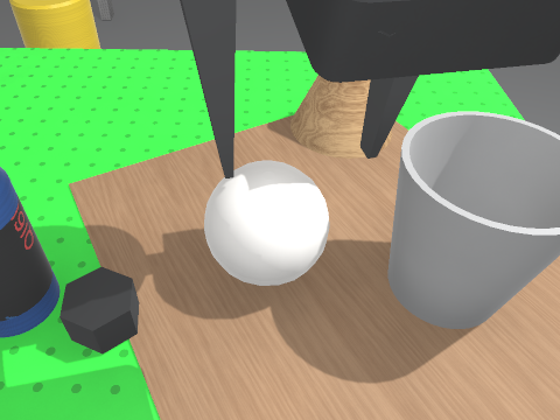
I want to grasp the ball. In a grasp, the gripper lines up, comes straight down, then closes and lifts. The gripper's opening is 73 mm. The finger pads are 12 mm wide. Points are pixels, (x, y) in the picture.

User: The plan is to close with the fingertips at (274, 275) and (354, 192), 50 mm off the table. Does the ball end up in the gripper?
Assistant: No
